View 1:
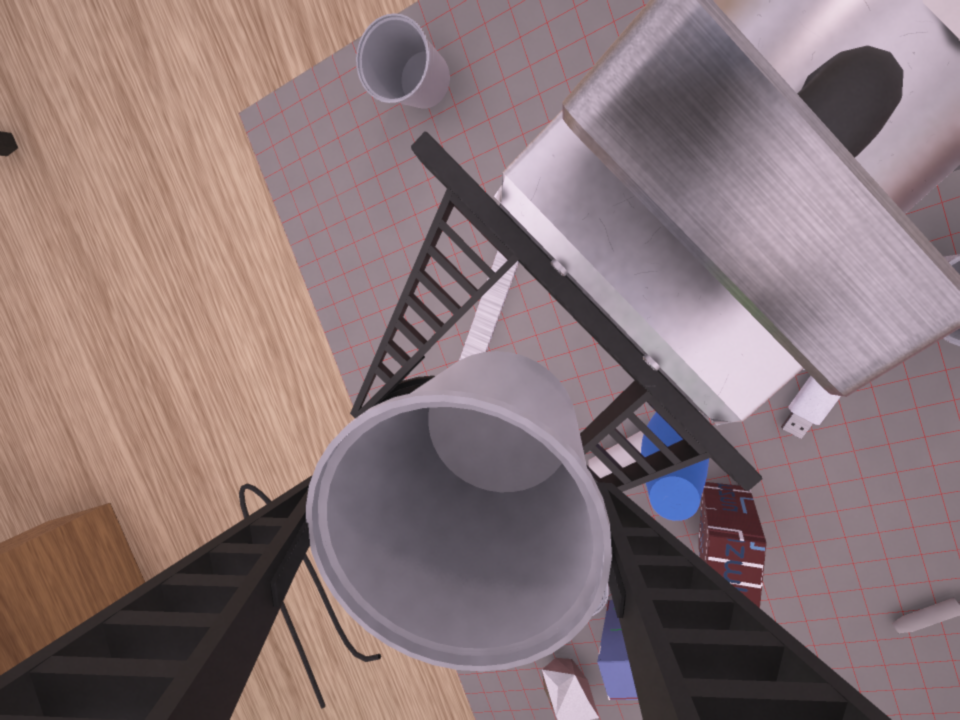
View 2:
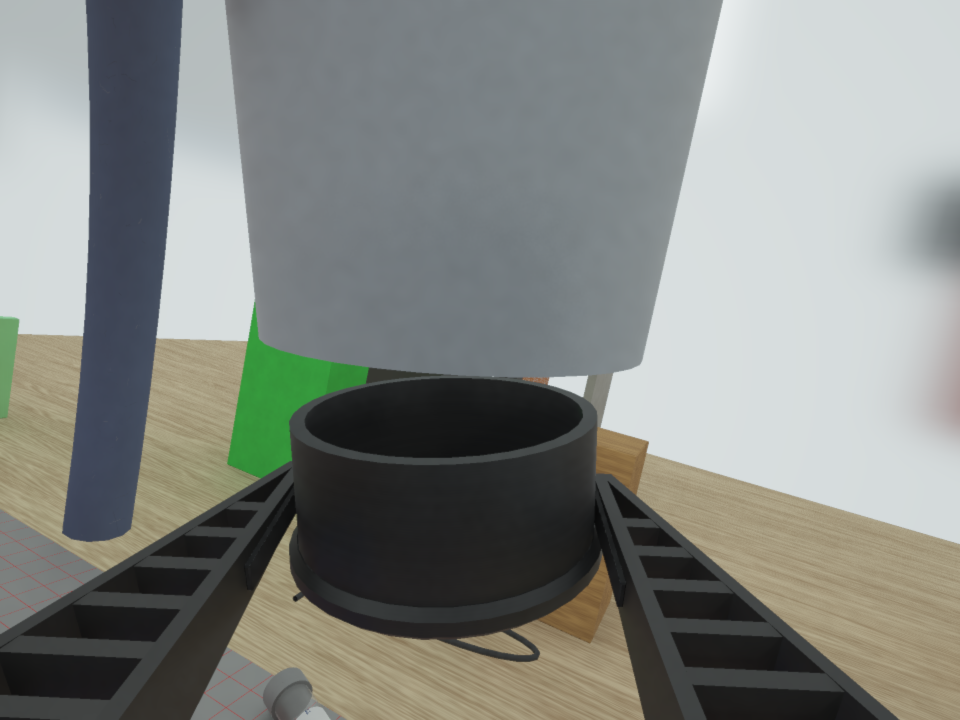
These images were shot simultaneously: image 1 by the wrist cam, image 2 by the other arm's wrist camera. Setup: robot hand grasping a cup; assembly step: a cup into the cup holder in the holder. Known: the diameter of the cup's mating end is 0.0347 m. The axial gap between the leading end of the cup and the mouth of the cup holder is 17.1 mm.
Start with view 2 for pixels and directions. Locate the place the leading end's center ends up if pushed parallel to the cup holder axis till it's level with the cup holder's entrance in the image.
[457, 507]

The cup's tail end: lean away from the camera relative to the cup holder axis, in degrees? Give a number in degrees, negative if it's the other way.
+2

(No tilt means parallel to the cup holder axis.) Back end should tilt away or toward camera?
toward

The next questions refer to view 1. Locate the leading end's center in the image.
[499, 425]

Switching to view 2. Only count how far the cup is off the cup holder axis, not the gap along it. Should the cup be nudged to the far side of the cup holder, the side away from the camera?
Yes

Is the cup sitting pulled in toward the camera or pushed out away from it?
Pulled in toward the camera, 36.3 mm.

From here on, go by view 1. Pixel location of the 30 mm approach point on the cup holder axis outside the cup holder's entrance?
[395, 562]

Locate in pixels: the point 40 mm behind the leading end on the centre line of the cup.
[459, 521]

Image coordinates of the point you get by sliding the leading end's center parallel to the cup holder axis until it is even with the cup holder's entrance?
[504, 397]

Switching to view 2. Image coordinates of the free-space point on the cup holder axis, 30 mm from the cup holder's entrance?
[441, 221]

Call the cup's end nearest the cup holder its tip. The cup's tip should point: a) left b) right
b

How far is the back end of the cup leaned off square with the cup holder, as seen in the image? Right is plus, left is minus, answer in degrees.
5°

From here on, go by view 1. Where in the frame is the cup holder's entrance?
[422, 492]

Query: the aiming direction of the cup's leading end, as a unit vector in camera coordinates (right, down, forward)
[0.19, -0.27, 0.94]

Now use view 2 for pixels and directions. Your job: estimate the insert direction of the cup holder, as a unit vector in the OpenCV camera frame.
[0.01, 0.98, 0.19]

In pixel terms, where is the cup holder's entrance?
[445, 408]

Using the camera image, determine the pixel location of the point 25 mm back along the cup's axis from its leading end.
[471, 60]

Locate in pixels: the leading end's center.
[454, 340]

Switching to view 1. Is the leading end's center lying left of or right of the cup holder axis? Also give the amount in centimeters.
right, 1.33 cm

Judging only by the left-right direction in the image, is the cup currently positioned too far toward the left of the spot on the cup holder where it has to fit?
No
